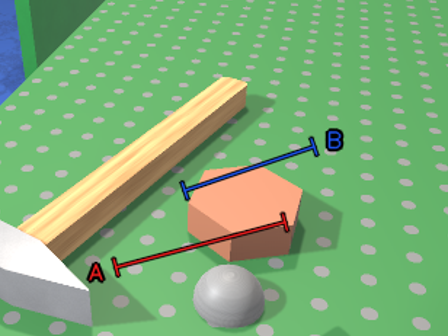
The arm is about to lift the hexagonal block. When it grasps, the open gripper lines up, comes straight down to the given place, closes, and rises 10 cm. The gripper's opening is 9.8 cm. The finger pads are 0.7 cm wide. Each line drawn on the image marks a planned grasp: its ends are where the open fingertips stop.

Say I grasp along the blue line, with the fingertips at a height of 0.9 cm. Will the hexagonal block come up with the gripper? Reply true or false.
false
